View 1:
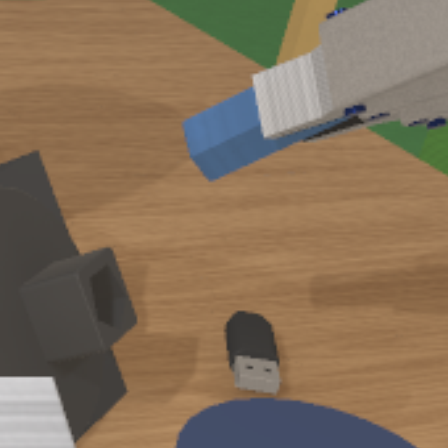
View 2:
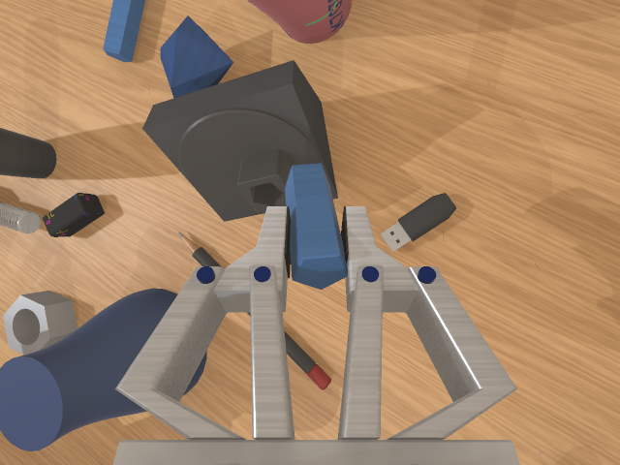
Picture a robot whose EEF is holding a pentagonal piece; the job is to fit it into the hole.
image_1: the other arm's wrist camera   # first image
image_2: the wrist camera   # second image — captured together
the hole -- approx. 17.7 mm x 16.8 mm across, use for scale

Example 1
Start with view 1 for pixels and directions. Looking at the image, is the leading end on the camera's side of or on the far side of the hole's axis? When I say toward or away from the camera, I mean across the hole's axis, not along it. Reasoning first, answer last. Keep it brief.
View 1: leading end at (197, 150), hole at (108, 297)
View 2: leading end at (307, 179), hole at (266, 194)
Let g be the gap along the axis, d the offset away from view 1's camera, and s the offset downward in view 1
s ≈ -29.9 mm
In view 1 it looks 30.3 mm out along the axis: 0.87 g + 0.49 d + 0.03 s = 30.3
In view 2 it looks 14.2 mm across the axis (right is positive): 0.95 d + 0.31 s = 14.2
Solving: g = 21.9 mm, d = 24.7 mm
So: Far side

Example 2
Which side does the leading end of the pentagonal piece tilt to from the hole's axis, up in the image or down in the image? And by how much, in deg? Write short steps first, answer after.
Leading end at (197, 150)
10 mm back along its center line: (234, 132)
If it were straight, that would be at (234, 138)
The difference has a component of 5.2 px up in the image
At about 3.98 px/mm, that's 5.2 / 3.98 = 1.3 mm
Its rear end leans asin(1.3 / 10) = 7° that way, so its leading end points down in the image
So: Down, 7 degrees

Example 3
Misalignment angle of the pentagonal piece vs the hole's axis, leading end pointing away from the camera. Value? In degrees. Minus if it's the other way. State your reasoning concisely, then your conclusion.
If it were straight, the pentagonal piece would be seen about 66° from end-on
It's seen about 74° from end-on
Its rear end leans 74 - 66 = 8° away from the camera, so its leading end points towards the camera
So: -8

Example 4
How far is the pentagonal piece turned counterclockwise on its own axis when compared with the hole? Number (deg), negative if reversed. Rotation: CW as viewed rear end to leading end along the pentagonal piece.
-18
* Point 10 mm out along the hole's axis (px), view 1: (142, 288)
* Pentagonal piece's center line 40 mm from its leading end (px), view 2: (319, 261)
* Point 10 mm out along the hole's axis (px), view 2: (265, 210)
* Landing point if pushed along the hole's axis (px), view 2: (308, 141)
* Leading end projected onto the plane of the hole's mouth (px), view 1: (123, 175)

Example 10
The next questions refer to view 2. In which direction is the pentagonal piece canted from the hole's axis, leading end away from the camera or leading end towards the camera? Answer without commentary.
Away

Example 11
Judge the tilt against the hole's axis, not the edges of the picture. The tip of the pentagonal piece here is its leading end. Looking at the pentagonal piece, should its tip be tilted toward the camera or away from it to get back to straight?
toward

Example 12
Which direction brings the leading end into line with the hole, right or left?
Left

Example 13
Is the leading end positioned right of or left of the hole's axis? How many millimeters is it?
Right, 16.5 mm
